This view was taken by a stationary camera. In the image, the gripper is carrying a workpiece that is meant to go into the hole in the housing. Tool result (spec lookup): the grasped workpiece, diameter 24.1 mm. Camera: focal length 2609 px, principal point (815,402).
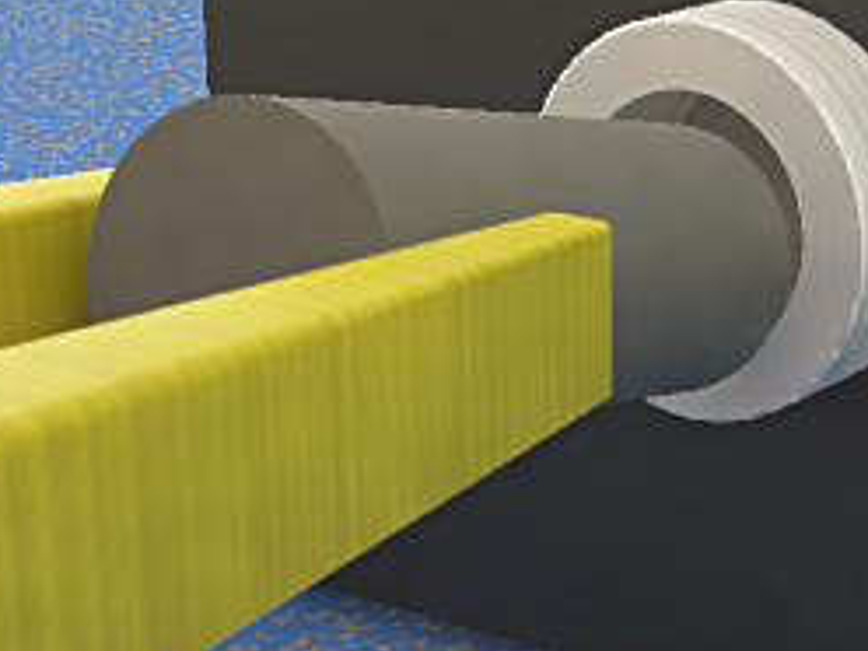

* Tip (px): (666,259)
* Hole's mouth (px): (688,223)
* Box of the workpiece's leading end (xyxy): [547, 123, 790, 393]
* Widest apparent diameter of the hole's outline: 272 px
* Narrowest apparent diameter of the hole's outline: 215 px
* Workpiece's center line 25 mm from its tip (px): (529,264)
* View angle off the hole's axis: 37°
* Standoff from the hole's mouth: 3.3 mm
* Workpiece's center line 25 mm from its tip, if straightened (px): (490,323)
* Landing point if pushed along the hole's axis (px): (687,251)
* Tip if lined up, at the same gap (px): (667,231)
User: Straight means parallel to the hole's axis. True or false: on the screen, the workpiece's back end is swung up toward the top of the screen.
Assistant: True
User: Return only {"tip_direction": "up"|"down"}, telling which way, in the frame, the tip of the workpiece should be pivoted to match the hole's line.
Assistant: {"tip_direction": "up"}
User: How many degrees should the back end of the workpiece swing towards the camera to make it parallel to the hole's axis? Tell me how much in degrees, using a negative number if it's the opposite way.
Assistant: -13
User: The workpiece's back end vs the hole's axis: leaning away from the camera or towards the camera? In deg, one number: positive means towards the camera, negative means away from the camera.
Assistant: 13
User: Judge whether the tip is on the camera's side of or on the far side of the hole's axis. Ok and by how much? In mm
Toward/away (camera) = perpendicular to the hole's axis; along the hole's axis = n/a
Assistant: 1.2 mm to the far side
